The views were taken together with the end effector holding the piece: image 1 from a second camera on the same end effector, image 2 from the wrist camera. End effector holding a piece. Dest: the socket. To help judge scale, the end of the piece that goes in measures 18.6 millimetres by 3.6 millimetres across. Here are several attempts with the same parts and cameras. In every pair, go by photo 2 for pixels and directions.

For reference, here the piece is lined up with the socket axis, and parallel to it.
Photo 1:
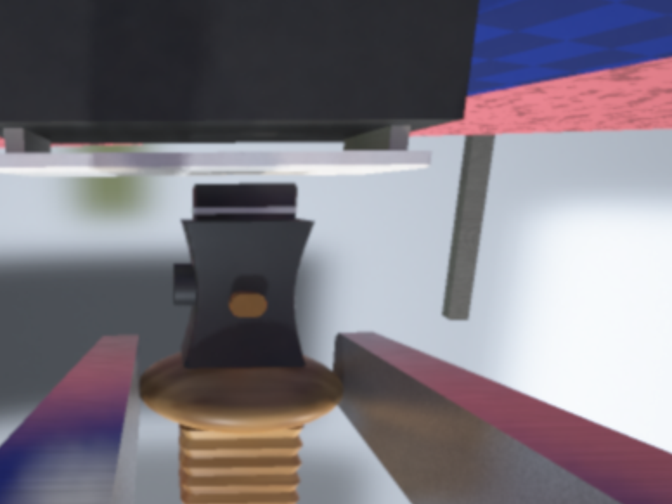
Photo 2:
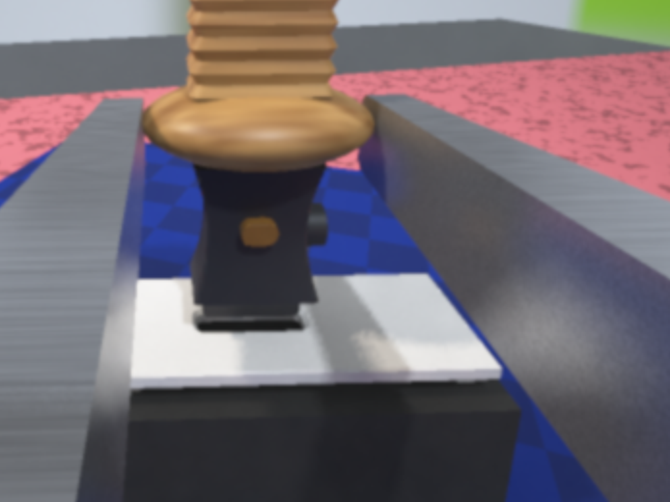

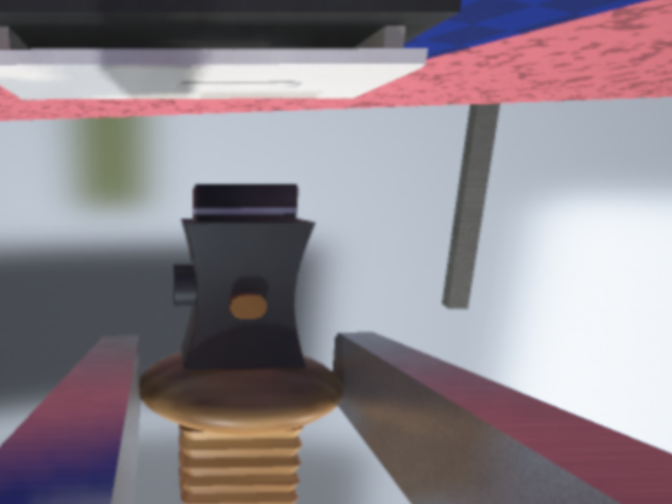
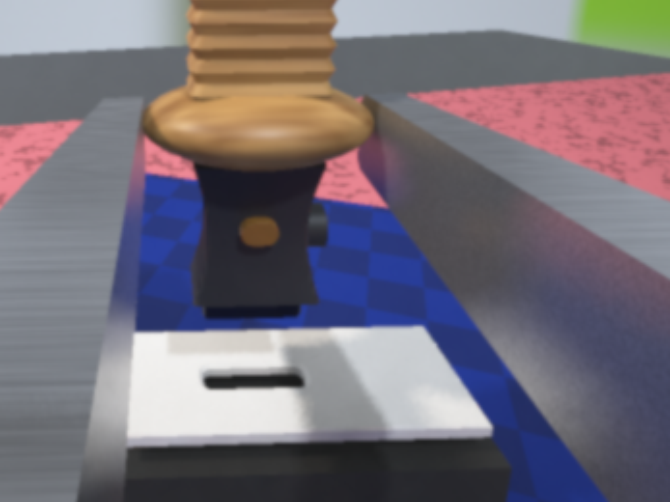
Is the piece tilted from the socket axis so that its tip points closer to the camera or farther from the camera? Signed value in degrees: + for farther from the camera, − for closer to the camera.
0
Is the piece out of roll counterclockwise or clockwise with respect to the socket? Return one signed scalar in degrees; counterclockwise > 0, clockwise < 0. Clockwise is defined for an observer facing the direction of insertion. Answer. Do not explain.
0
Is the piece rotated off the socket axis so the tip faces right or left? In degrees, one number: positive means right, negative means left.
0
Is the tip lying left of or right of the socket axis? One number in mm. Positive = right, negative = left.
-1.0
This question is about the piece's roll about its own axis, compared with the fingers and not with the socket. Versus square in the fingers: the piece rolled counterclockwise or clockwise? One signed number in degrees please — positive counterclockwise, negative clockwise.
0

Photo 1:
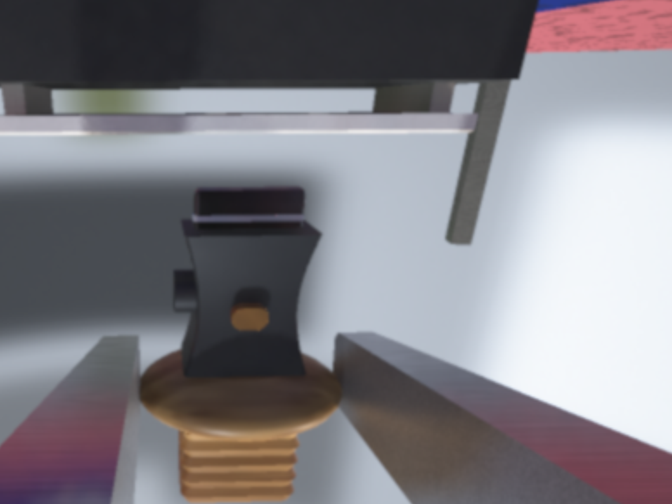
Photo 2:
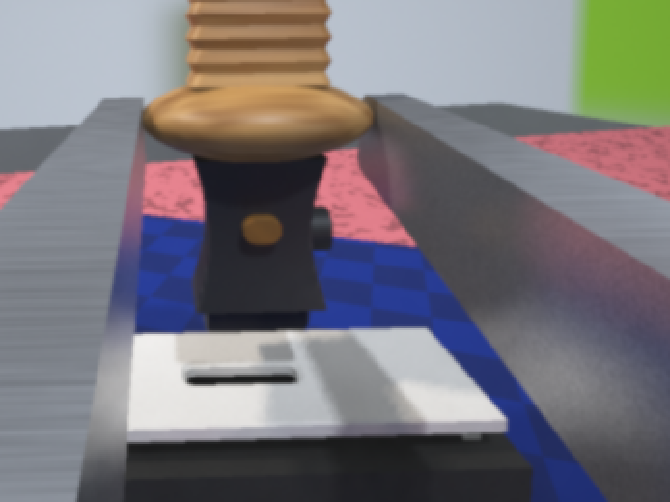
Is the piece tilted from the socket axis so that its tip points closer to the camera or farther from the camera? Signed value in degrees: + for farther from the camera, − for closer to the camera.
0
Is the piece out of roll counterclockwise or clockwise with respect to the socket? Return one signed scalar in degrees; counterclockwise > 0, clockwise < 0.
0
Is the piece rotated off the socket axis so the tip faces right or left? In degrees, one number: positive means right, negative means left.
0
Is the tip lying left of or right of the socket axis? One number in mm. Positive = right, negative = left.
+2.5
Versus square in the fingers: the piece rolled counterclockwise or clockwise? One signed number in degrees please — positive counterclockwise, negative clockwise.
0

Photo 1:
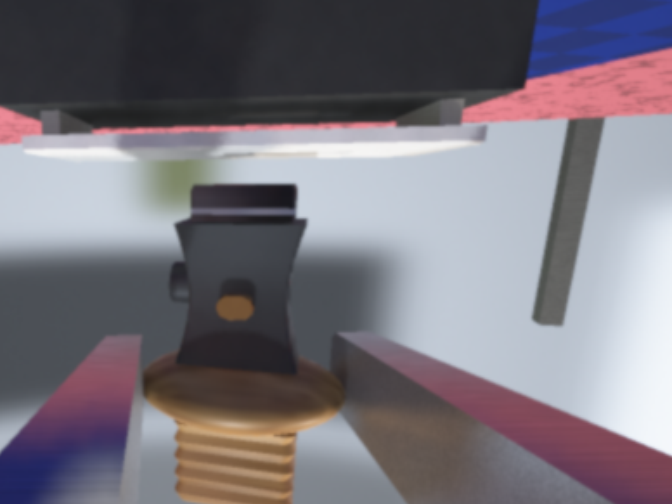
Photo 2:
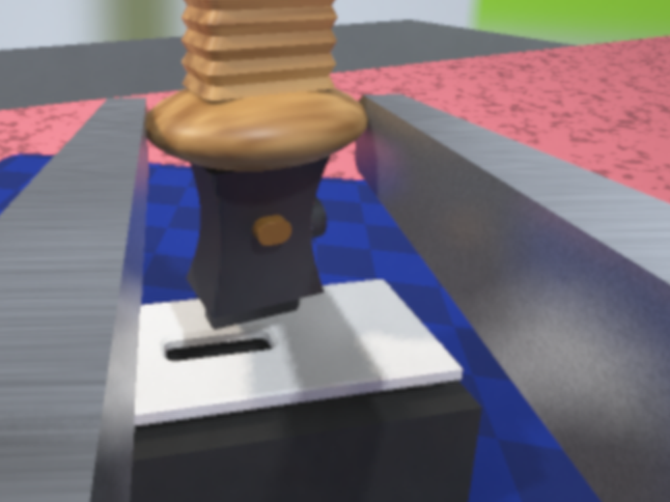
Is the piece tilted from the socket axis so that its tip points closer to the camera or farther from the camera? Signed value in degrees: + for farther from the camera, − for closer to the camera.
-1
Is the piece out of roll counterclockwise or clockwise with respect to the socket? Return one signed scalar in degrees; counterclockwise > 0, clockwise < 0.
+9
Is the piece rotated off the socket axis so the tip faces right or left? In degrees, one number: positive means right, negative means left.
0
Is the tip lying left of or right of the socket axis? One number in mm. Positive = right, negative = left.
+6.4
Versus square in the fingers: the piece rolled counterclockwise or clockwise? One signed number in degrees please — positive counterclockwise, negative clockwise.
+17

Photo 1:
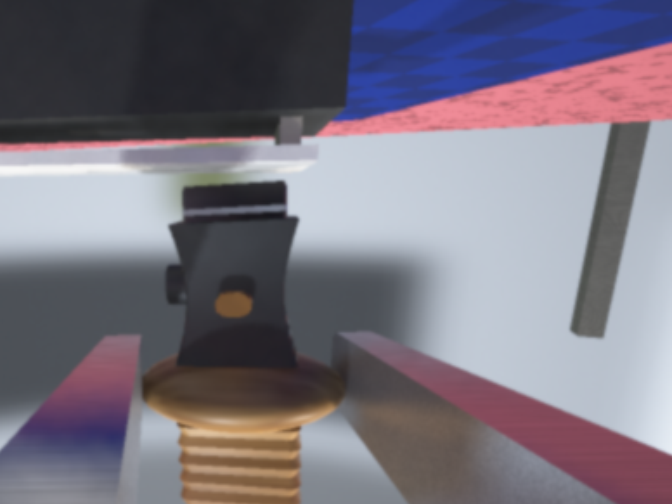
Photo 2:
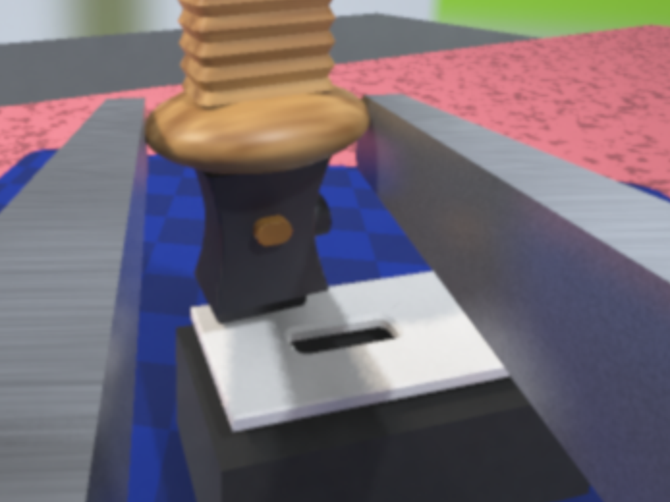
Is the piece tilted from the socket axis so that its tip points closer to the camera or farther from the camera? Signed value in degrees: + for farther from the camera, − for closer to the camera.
+1
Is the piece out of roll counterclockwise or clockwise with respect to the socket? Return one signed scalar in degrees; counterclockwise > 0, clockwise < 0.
+2
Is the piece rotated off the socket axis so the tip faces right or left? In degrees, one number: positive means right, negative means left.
+2
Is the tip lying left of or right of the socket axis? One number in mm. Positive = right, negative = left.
-15.7
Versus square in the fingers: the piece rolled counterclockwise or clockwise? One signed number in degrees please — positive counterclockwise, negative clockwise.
+13
